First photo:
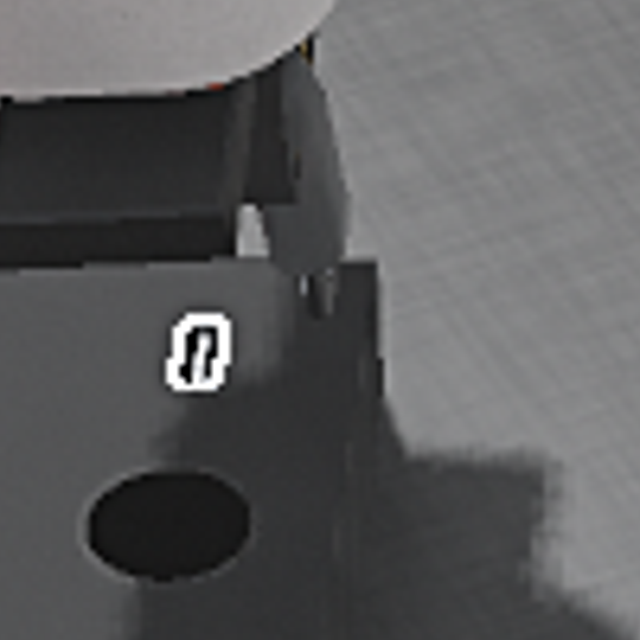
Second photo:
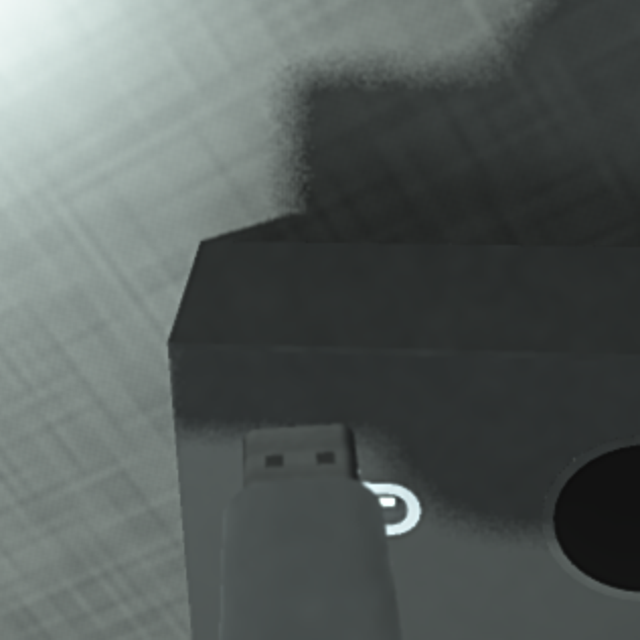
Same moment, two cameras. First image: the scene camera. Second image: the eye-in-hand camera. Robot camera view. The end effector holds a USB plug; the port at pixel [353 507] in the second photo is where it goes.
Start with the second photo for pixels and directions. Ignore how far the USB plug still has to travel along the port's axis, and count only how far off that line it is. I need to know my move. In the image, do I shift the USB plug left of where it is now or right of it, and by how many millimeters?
Right of it, 5 mm

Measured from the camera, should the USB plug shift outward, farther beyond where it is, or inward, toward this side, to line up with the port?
Outward

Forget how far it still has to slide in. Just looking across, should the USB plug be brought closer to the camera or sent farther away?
farther away

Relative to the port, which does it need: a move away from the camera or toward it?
away

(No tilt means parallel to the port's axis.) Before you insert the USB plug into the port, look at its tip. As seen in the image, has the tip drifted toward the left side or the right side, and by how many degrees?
The left side, 7 degrees

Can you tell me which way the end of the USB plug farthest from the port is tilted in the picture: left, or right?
Right

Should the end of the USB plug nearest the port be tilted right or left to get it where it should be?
right

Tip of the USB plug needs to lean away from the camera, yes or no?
Yes
